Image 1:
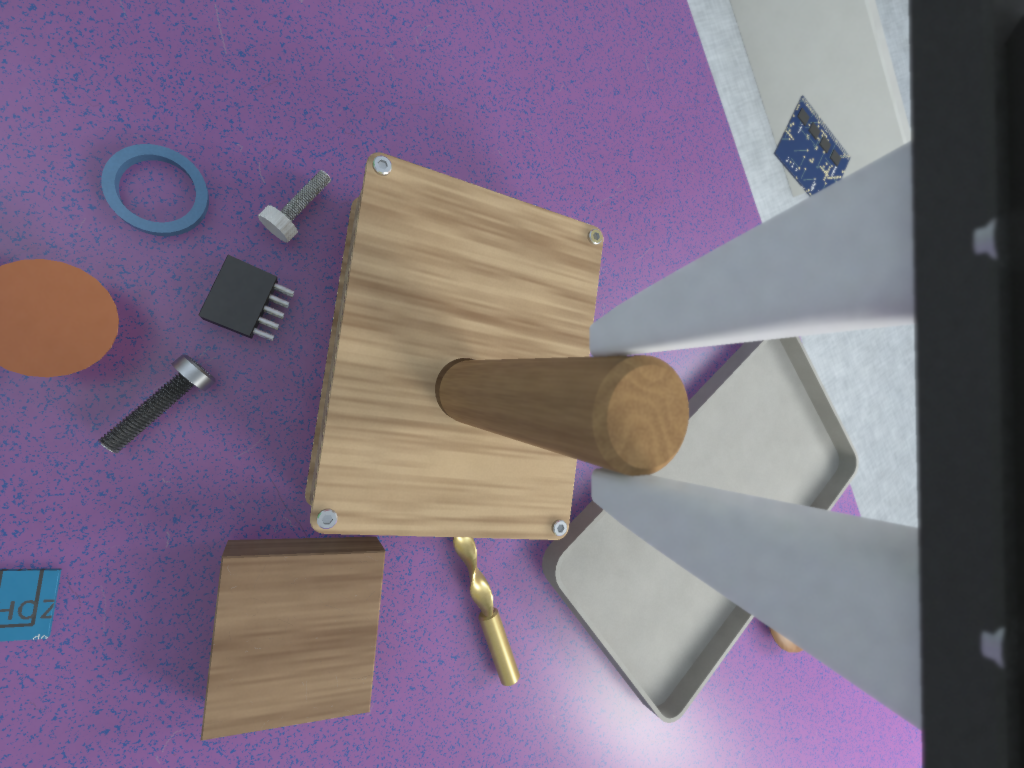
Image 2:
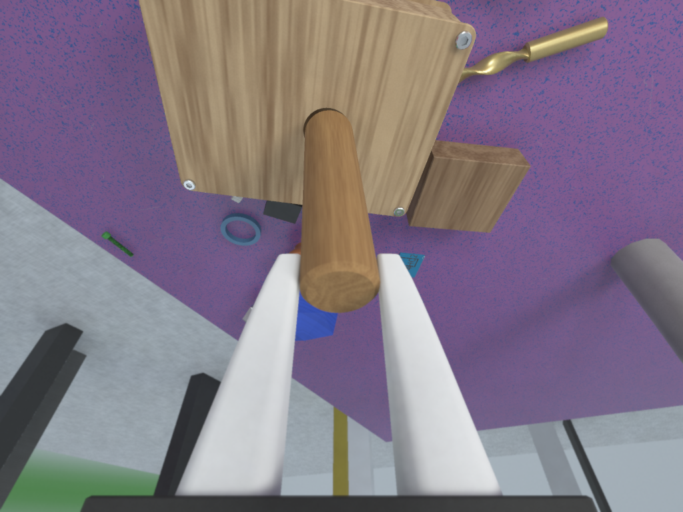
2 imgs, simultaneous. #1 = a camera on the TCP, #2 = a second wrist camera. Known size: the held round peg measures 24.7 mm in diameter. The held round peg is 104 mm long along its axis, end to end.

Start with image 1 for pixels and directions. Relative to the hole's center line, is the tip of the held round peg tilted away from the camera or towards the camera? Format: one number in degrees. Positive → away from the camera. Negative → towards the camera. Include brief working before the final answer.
Tip at (468, 391)
50 mm back along its center line: (526, 399)
If it were straight, that would be at (525, 390)
The difference has a component of 0.7 px away from the camera
At about 2.99 px/mm, that's 0.7 / 2.99 = 0.2 mm
Its tail end leans asin(0.2 / 50) = 0° that way
Answer: 0

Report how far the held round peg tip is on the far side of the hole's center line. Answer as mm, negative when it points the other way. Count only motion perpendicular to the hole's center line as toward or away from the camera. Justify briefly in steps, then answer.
Image 1: tip at (468, 391), hole at (465, 389)
Image 2: tip at (328, 132), hole at (327, 132)
Let g be the gap along the axis, d the offset away from image 1's camera, and s the offset downward in image 1
s ≈ 0.9 mm
In image 1 it looks 1.0 mm out along the axis: 0.34 g + 0.94 d - 0.01 s = 1.0
In image 2 it looks 0.3 mm out along the axis: 0.44 g - 0.89 d - 0.08 s = 0.3
Solving: g = 1.7 mm, d = 0.4 mm
Answer: 0.4

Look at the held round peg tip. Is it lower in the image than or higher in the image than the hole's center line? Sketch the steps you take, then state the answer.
Tip at (468, 391), hole at (465, 389)
Gap along the axis ≈ 1.7 mm
Pushed straight in, it lands at (466, 391)
Its miss has a component of 2.3 px down in the image
Scale that way ≈ 2.53 px/mm
Offset = 2.3 / 2.53 = 0.9 mm
Answer: lower

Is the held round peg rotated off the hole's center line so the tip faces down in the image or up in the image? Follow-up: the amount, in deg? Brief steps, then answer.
Tip at (468, 391)
50 mm back along its center line: (526, 399)
If it were straight, that would be at (525, 390)
The difference has a component of 9.2 px down in the image
At about 3.34 px/mm, that's 9.2 / 3.34 = 2.8 mm
Its tail end leans asin(2.8 / 50) = 3° that way, so its tip points up in the image
Answer: up, 3°

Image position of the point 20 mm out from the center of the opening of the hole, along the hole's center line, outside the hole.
(484, 388)

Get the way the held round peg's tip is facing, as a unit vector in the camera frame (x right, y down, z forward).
[-0.42, -0.04, 0.91]

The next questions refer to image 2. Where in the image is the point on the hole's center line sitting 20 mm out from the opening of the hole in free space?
(326, 151)

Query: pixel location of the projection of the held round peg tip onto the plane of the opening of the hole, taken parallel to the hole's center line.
(329, 131)

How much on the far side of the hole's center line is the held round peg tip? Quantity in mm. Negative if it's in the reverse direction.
-0.5

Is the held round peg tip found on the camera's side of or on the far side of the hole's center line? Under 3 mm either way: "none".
none
